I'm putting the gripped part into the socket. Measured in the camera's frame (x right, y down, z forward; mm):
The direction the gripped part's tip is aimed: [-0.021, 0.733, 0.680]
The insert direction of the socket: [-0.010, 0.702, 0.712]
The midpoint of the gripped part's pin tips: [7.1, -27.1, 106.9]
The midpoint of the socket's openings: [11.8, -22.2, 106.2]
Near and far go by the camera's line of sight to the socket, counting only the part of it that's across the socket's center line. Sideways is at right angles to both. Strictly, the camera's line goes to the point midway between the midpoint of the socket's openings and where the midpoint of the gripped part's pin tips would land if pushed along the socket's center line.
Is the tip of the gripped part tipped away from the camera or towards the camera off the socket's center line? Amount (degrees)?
towards, 3°

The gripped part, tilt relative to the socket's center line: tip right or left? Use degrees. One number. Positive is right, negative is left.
0

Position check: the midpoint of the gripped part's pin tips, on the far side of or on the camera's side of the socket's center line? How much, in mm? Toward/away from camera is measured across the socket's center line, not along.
far side, 3.4 mm

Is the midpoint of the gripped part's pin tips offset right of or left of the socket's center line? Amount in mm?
left, 5.1 mm
